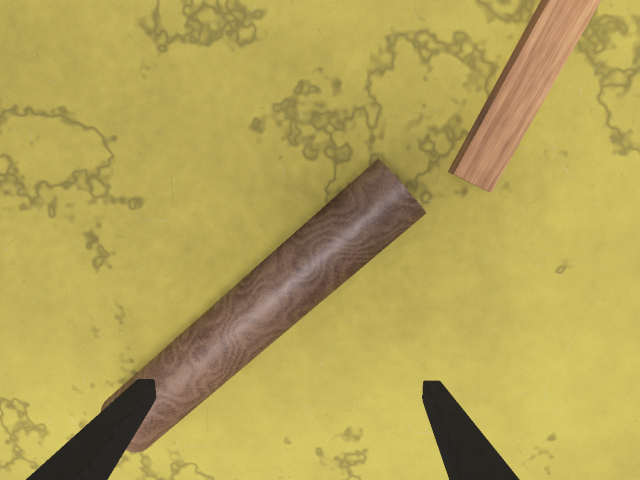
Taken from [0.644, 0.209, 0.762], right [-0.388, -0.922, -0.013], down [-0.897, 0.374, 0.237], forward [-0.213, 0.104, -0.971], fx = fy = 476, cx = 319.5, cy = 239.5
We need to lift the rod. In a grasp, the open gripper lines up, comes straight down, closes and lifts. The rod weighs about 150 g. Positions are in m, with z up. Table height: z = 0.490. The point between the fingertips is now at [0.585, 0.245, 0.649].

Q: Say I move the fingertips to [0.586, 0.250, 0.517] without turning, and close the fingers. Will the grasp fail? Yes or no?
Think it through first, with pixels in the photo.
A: Open fingertips: [231, 256] and [364, 256]
Their height above the table: 0.027 m
Way in: a finger hits the rod at [365, 255].
Answer: Yes

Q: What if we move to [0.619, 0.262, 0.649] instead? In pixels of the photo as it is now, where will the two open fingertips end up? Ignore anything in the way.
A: [34, 298] and [313, 299]

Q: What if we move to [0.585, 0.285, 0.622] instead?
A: [77, 386] and [292, 387]
